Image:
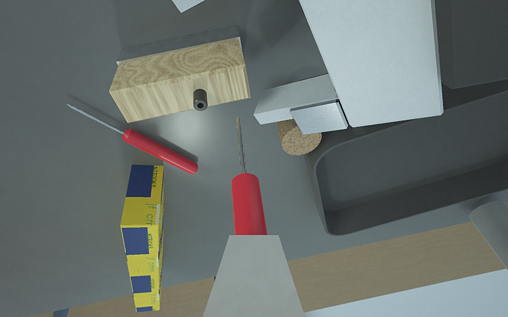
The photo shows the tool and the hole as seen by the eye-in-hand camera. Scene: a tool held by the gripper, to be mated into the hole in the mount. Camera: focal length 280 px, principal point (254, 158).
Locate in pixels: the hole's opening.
(200, 105)

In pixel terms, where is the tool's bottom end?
(237, 116)

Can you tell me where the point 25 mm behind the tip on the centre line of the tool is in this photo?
(241, 154)

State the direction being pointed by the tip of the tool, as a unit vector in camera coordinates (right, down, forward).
[-0.11, -0.72, 0.69]

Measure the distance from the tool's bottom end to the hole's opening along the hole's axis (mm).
7.3

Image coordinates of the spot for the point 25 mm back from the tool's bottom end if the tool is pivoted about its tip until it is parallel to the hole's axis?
(245, 153)

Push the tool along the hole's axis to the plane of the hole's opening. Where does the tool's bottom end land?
(235, 106)

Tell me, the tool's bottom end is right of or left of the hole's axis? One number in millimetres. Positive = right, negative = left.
16.5

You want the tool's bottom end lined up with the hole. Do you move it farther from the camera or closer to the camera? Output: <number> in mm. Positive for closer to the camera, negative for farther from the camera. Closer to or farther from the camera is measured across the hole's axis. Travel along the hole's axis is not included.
2.7

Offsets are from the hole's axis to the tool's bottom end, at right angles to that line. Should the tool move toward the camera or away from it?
toward

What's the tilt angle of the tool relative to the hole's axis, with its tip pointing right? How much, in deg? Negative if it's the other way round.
3

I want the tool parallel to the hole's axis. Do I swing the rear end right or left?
right
